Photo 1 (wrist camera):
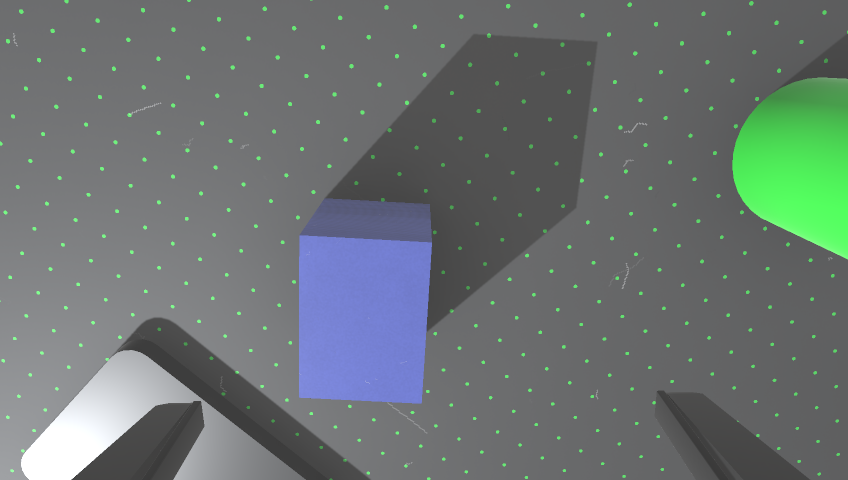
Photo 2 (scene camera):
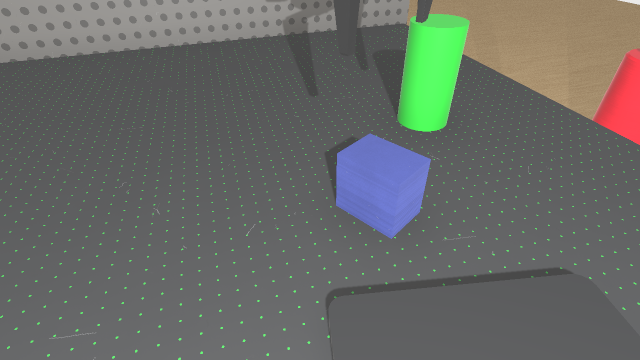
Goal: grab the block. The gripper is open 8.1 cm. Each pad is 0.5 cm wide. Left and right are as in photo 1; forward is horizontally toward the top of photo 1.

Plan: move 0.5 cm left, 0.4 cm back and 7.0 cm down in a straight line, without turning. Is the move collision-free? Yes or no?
Yes
